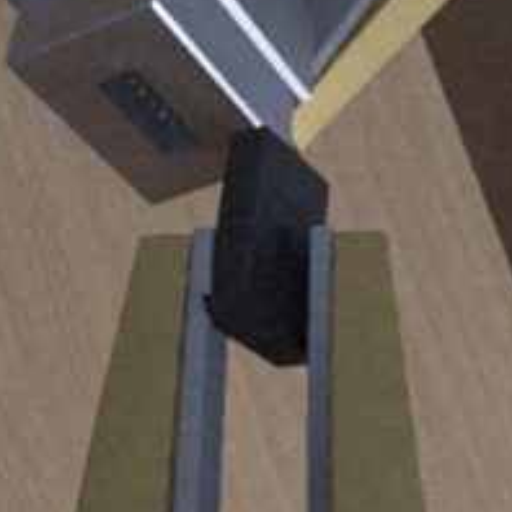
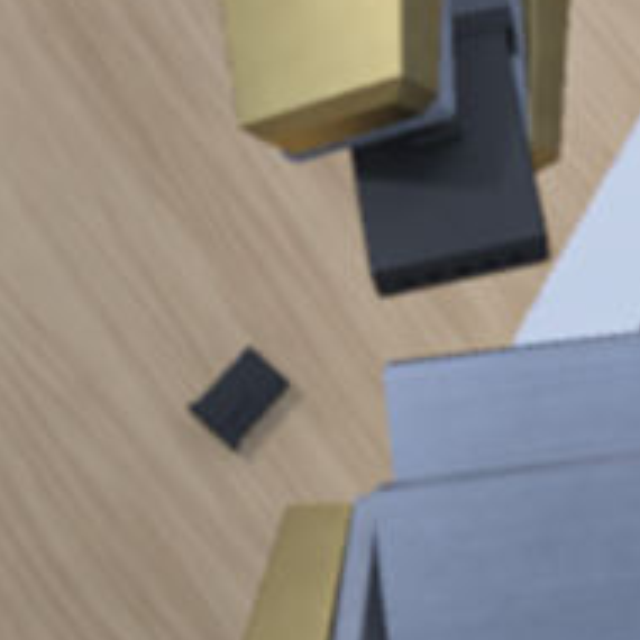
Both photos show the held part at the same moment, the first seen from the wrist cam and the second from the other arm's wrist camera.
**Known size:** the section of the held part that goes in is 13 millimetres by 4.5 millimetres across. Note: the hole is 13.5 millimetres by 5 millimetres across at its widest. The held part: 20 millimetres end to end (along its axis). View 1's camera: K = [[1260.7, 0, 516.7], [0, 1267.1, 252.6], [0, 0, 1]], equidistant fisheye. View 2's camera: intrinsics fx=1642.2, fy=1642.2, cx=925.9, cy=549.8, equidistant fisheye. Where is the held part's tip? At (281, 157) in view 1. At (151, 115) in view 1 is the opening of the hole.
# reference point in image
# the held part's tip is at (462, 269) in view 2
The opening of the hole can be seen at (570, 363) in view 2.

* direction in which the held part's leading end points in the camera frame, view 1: [0.03, -0.90, 0.43]
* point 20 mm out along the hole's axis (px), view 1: (132, 275)
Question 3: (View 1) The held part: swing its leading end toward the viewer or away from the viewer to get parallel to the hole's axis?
away
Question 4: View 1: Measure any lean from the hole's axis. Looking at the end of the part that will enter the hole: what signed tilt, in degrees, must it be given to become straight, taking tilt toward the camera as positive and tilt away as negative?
-10°
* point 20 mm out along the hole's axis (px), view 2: (546, 124)
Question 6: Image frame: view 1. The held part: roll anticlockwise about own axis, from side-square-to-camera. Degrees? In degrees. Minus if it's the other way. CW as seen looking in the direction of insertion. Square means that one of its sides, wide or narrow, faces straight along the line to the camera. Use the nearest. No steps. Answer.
35
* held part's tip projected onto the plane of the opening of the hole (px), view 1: (283, 117)
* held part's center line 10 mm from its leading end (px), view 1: (270, 246)
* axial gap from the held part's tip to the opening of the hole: 5.3 mm
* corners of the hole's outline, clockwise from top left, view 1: (94, 84), (134, 68), (205, 144), (166, 158)
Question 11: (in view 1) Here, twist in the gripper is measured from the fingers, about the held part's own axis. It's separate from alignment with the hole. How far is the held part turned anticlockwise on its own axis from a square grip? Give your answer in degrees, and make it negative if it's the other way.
27
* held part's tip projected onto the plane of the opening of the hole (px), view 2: (468, 341)
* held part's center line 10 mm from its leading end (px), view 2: (439, 149)
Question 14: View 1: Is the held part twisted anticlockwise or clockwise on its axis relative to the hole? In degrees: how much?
1° anticlockwise
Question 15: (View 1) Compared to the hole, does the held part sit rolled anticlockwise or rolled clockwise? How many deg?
1° anticlockwise
